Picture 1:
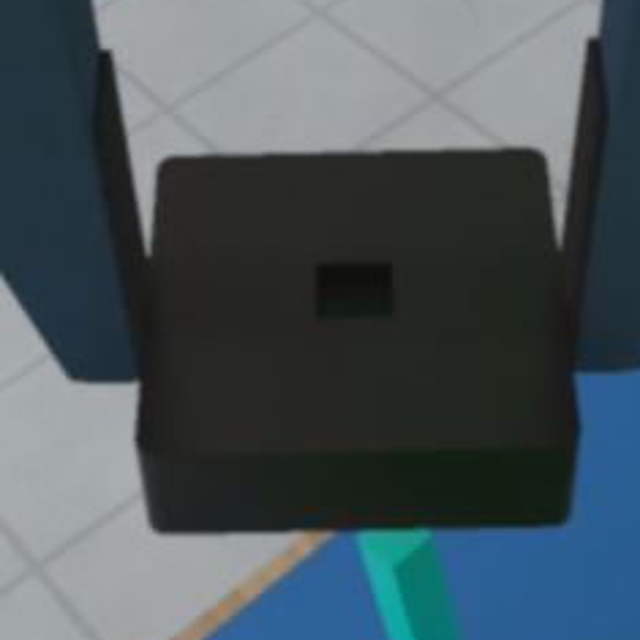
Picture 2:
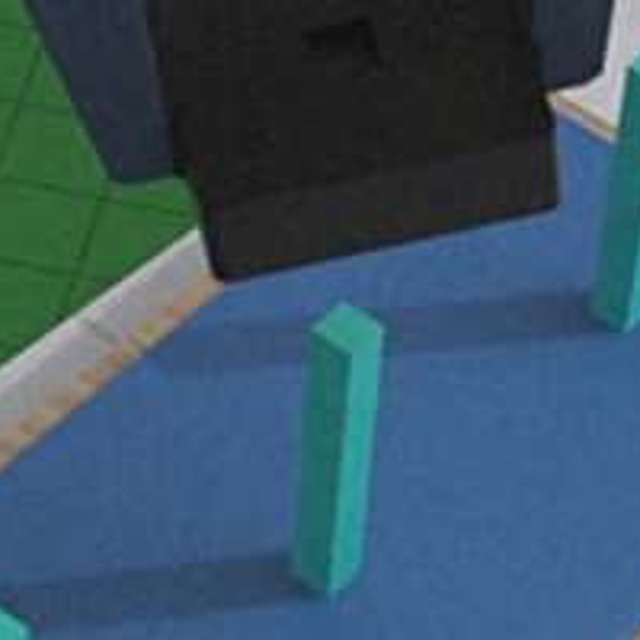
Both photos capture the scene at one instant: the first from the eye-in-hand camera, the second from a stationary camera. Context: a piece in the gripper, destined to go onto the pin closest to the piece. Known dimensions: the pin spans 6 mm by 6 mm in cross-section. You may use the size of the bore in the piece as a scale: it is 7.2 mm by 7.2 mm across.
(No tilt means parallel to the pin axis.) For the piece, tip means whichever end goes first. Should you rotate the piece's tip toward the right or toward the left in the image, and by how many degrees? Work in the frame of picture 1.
Toward the right, 10°
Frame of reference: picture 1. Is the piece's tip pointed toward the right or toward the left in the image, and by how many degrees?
Toward the left, 10°
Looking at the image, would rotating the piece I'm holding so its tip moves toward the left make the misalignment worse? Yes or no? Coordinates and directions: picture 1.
Yes
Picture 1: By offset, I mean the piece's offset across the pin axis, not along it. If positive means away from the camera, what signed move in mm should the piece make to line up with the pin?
+1.8 mm
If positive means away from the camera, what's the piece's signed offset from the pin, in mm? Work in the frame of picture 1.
-1.8 mm
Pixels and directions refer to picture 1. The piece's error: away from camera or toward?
Toward the camera.
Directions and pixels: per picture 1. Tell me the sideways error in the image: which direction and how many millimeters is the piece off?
Right, 0.9 mm
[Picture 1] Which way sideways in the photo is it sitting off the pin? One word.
right
